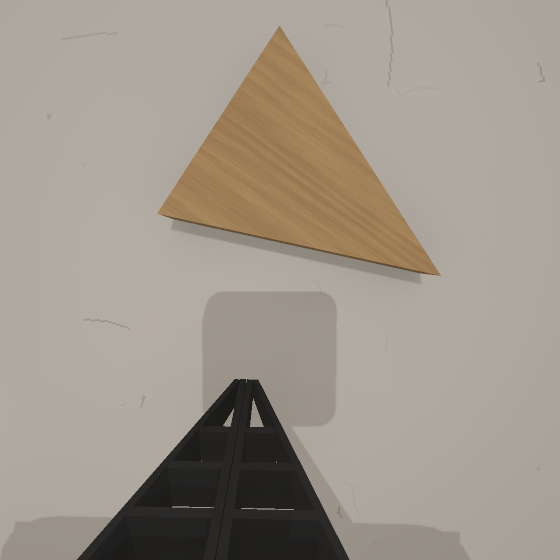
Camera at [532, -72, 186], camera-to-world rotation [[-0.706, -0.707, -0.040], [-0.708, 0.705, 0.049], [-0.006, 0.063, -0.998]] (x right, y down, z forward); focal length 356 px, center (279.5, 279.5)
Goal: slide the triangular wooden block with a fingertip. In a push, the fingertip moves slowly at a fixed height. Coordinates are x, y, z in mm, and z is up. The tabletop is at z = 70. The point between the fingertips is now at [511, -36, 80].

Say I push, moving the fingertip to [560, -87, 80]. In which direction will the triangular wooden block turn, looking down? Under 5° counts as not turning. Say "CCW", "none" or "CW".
CW

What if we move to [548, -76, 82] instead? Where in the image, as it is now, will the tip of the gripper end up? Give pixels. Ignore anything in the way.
[253, 207]
